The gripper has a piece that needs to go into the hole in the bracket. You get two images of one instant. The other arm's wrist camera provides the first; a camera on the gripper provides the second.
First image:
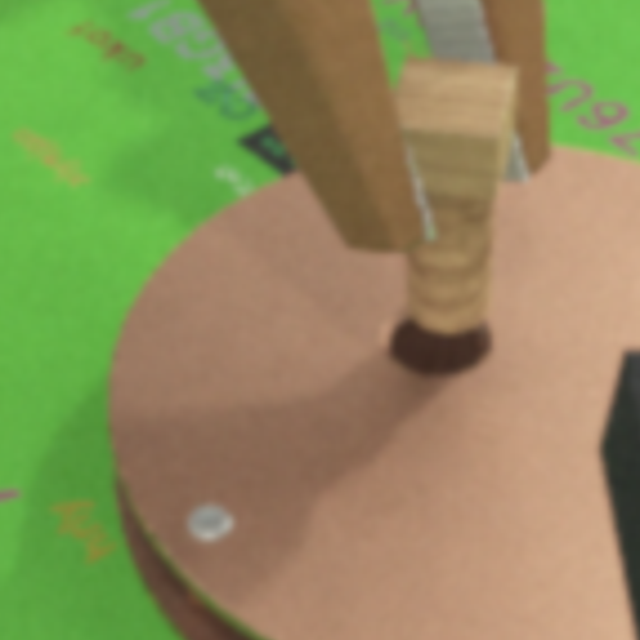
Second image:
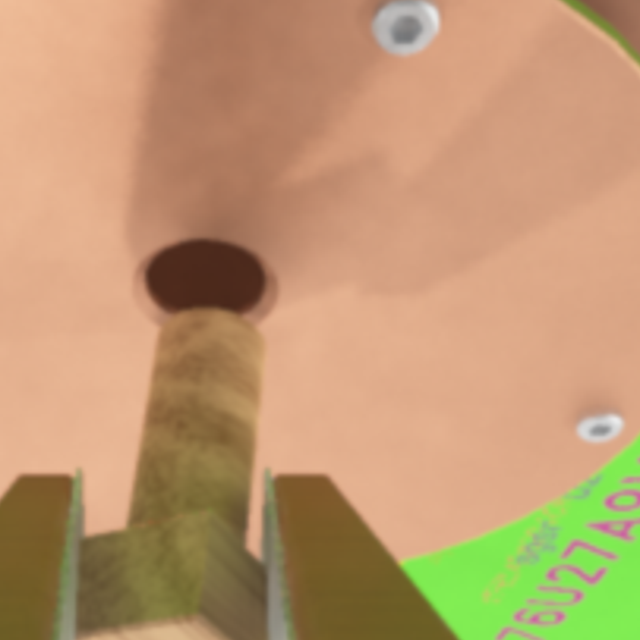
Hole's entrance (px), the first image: (436, 338)
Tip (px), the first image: (448, 302)
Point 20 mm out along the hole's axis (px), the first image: (442, 245)
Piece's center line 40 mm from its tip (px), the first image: (451, 108)
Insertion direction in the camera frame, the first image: [0.04, 0.76, 0.65]
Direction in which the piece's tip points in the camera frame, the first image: [0.09, 0.72, 0.68]
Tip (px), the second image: (211, 345)
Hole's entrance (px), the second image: (205, 291)
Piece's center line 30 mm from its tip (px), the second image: (183, 557)
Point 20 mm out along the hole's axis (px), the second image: (198, 420)
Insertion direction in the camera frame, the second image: [0.05, -0.86, 0.51]
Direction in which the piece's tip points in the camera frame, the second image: [0.12, -0.86, 0.50]
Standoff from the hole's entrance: 7.9 mm
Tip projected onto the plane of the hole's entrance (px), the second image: (213, 297)
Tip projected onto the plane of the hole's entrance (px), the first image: (445, 337)

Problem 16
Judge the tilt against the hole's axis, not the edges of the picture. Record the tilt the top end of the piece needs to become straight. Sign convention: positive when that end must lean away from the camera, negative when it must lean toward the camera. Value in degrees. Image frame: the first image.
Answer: 3°

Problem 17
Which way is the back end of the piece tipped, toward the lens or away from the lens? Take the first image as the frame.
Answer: Toward the lens

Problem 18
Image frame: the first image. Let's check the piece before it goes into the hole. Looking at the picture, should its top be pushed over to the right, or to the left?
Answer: Right

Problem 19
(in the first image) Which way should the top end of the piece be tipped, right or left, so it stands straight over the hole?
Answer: It should be tipped right.

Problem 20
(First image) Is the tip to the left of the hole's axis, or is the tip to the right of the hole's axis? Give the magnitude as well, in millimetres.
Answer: Right, 1.6 mm

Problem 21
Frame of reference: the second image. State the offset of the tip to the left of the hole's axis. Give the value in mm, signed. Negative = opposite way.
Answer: -1.1

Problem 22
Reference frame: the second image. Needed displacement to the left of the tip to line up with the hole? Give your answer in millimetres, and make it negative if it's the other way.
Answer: 1.1
